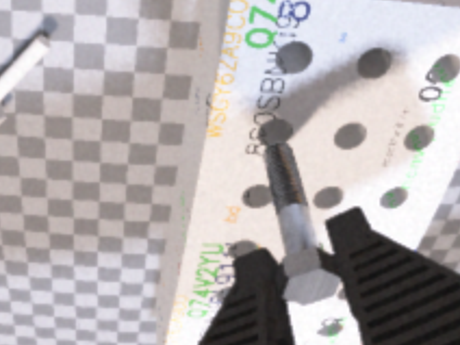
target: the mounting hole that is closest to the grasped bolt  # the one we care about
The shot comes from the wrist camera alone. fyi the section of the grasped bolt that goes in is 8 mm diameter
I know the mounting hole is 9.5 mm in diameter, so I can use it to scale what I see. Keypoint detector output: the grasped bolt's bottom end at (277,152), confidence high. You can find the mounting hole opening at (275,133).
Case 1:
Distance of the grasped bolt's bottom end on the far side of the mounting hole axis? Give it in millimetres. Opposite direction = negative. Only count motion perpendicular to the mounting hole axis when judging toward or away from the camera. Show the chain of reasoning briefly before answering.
Tip at (277,152), mounting hole at (275,133)
Gap along the axis ≈ 5.4 mm
Pushed straight in, it lands at (274,139)
Its miss has a component of 6.0 px away from the camera
Scale that way ≈ 2.89 px/mm
Offset = 6.0 / 2.89 = 2.1 mm
=> 2.1
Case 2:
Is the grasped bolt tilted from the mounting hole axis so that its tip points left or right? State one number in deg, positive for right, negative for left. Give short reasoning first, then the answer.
Tip at (277,152)
30 mm back along its center line: (299,237)
If it were straight, that would be at (300,239)
The difference has a component of 0.8 px left
At about 4.55 px/mm, that's 0.8 / 4.55 = 0.2 mm
Its tail end leans asin(0.2 / 30) = 0° that way
=> 0
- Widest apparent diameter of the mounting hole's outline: 36 px
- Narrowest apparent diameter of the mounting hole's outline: 27 px
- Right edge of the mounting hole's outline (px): (292,128)
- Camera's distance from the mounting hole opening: 16.6 cm
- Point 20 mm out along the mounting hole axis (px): (289,185)
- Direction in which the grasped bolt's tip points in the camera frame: [-0.05, -0.48, 0.88]
